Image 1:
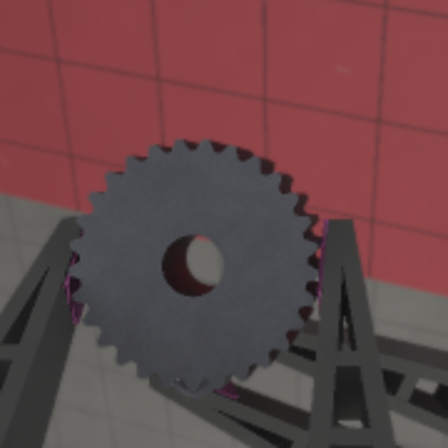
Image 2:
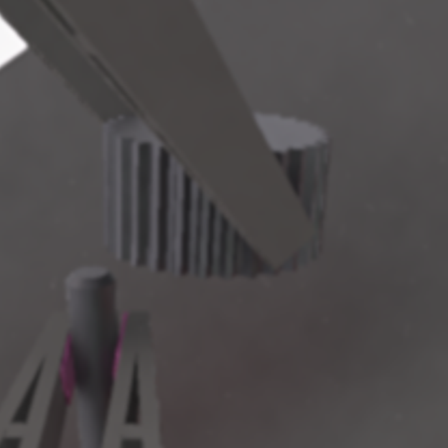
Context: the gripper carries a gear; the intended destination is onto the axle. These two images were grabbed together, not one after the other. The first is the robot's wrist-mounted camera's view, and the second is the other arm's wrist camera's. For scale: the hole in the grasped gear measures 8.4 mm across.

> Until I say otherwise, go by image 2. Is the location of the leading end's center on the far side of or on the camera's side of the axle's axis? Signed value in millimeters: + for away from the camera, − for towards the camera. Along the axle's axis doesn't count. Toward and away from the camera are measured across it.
+2.3
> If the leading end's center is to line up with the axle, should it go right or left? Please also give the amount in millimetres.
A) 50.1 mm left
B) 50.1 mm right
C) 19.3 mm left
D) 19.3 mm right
C
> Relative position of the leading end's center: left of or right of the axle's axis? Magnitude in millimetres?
right, 19.3 mm
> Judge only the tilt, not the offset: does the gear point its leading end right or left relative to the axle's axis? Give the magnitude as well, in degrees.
left, 4 deg
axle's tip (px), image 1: (192, 375)
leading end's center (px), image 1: (214, 257)
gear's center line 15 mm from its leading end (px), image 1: (196, 264)
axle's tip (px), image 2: (90, 272)
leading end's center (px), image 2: (212, 243)
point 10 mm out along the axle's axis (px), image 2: (85, 209)
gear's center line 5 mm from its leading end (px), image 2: (213, 212)
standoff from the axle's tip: 3.1 mm
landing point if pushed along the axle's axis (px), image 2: (212, 261)
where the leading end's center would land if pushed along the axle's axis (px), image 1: (217, 255)
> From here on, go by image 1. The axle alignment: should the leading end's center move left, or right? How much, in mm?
left, 4.1 mm
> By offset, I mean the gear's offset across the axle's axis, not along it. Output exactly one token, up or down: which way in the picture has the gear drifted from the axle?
up
